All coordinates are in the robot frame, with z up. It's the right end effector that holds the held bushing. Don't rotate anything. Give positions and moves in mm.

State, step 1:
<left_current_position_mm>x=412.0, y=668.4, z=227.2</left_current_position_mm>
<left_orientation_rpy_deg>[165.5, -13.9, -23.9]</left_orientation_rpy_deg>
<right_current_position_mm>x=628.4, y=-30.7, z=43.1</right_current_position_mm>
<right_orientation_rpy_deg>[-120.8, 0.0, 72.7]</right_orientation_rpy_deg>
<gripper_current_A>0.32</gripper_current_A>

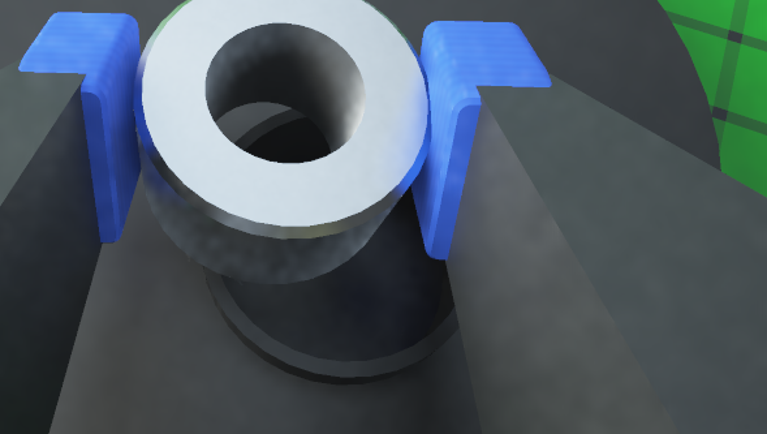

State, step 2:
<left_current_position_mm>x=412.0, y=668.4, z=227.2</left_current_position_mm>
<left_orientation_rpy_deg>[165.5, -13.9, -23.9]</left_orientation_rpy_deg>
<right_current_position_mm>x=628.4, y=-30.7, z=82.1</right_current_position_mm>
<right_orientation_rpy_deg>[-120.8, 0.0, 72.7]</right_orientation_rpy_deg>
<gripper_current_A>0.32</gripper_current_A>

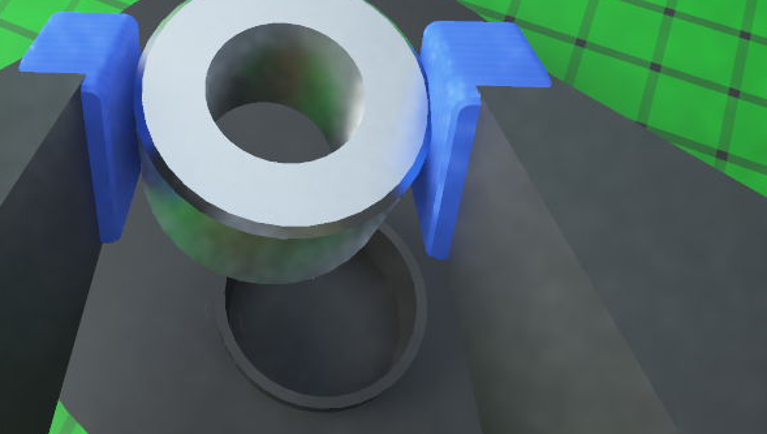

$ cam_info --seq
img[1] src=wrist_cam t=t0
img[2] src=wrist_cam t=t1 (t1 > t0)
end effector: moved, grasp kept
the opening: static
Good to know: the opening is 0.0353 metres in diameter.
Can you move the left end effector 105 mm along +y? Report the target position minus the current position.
x=0.0, y=105.0, z=0.0
